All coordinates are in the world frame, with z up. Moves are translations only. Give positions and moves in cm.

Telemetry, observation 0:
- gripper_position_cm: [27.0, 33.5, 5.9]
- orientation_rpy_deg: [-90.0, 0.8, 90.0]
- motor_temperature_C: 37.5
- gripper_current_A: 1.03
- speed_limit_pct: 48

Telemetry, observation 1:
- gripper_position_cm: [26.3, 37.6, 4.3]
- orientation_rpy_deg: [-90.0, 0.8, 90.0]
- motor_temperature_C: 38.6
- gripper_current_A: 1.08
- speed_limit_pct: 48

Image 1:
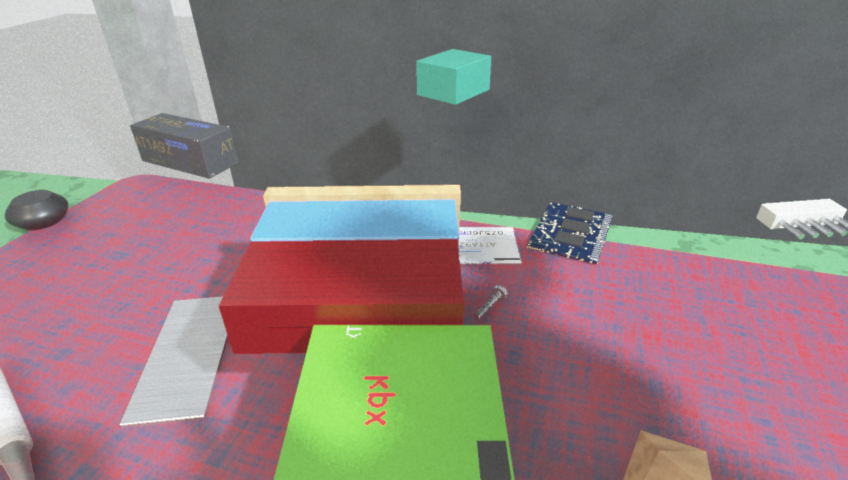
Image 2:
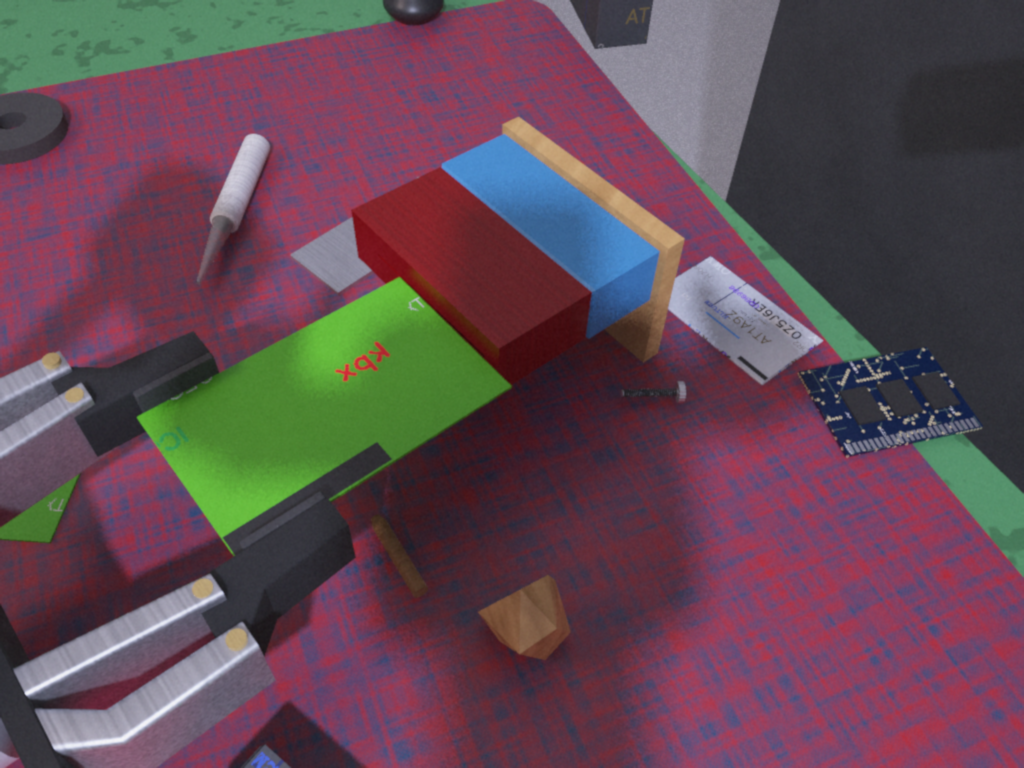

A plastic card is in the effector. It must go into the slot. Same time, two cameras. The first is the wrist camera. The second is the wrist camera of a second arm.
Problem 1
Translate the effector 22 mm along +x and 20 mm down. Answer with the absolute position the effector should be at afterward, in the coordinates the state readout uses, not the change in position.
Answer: [28.5, 37.6, 2.3]
